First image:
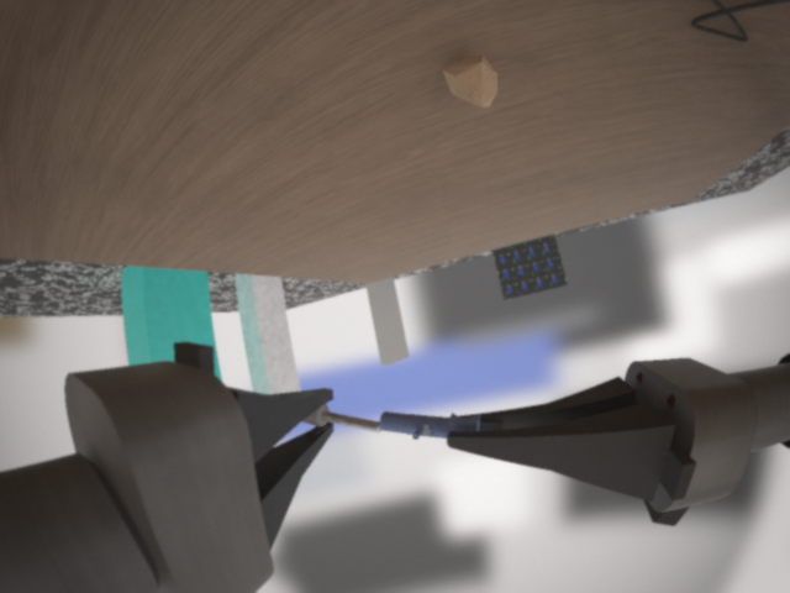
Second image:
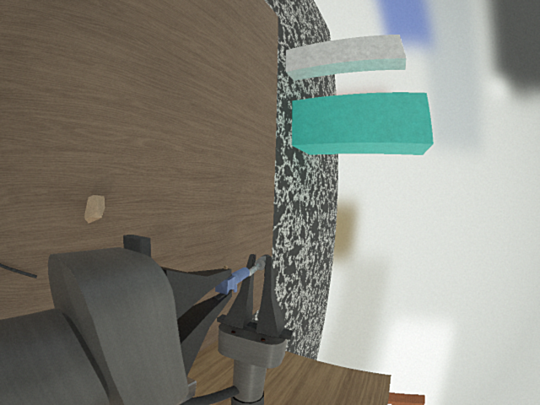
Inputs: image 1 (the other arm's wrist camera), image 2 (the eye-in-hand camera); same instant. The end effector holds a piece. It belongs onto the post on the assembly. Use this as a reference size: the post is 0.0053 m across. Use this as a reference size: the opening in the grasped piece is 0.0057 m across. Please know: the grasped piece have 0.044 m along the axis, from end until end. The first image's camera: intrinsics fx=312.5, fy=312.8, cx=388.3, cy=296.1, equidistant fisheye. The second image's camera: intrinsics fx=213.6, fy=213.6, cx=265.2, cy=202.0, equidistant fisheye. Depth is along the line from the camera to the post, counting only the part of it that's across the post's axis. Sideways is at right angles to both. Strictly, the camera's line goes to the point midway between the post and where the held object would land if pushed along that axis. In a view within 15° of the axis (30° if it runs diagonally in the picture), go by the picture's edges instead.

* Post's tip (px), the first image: (381, 427)
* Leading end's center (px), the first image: (383, 420)
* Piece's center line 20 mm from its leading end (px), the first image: (424, 425)
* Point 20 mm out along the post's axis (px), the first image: (422, 434)
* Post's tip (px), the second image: (248, 273)
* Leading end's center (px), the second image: (245, 272)
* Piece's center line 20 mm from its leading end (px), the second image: (235, 277)
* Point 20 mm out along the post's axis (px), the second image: (239, 280)
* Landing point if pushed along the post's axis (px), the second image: (245, 271)
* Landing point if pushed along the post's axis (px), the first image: (382, 420)
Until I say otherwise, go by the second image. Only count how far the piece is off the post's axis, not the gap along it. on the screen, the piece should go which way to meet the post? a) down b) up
a
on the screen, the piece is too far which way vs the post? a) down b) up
b
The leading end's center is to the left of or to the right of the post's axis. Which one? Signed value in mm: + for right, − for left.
-3
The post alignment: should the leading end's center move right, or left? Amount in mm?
3 mm right
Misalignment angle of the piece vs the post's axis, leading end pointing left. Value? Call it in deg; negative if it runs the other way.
-1
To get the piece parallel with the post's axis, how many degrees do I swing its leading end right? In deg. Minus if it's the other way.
-1
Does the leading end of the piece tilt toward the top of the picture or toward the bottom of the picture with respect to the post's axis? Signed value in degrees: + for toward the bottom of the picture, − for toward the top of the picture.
2
